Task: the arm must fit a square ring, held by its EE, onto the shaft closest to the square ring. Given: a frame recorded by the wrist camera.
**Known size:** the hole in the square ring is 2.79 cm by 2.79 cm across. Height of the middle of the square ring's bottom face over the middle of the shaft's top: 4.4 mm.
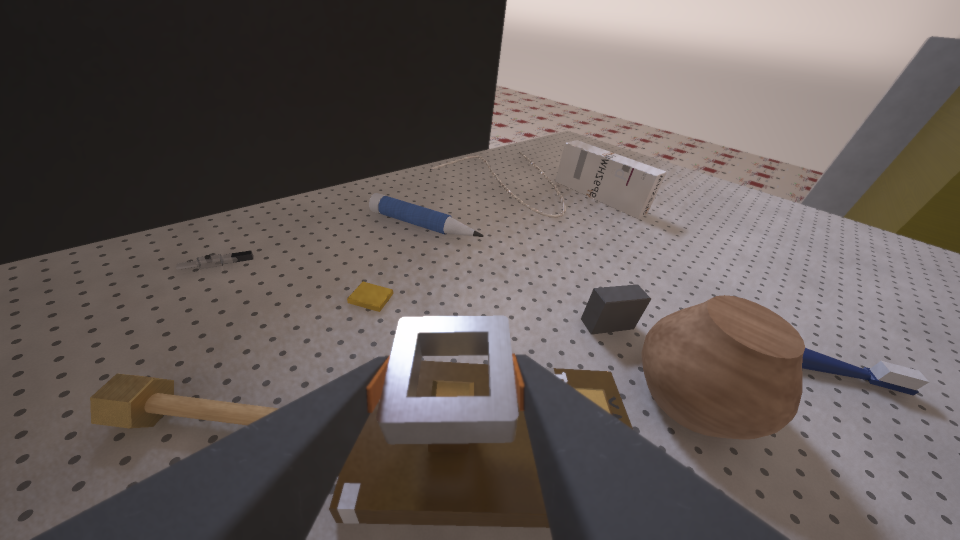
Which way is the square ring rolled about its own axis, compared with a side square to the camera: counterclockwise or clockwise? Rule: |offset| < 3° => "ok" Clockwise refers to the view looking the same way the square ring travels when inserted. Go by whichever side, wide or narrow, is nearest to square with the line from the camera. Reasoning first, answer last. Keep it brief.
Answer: Across its leading end, its midline runs from (396, 385) to (510, 384)
Square to the camera, that would run from (395, 393) to (509, 377)
So it's rolled about 8° clockwise
So: clockwise

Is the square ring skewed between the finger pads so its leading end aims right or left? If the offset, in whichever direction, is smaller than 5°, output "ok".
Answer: ok

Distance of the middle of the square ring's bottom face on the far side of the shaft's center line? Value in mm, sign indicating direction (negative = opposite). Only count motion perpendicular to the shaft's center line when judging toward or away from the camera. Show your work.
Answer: Leading end at (453, 385), shaft at (452, 397)
Gap along the axis ≈ 4.4 mm
Pushed straight on, it lands at (452, 391)
Its miss has a component of 5.6 px to the far side
Scale that way ≈ 2.29 px/mm
Offset = 5.6 / 2.29 = 2.4 mm
So: 2.4

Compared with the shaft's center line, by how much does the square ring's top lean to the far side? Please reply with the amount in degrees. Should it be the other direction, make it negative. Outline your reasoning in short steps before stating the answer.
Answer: Leading end at (453, 385)
10 mm back along its center line: (451, 369)
If it were straight, that would be at (454, 369)
The difference has a component of 0.5 px to the near side
At about 2.28 px/mm, that's 0.5 / 2.28 = 0.2 mm
Its top leans asin(0.2 / 10) = 1° that way, so its leading end points to the far side
So: -1

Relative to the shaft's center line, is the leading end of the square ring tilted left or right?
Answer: right

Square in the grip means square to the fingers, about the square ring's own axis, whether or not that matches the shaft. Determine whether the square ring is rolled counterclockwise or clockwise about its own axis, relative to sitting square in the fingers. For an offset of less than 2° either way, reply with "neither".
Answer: neither

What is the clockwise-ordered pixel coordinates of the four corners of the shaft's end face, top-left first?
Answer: (437, 381), (469, 383), (469, 413), (434, 412)

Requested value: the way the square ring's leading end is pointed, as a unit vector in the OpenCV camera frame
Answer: [0.01, 0.77, 0.64]

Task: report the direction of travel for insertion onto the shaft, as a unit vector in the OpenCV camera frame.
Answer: [-0.10, 0.78, 0.62]

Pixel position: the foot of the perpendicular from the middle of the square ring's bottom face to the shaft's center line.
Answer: (453, 390)
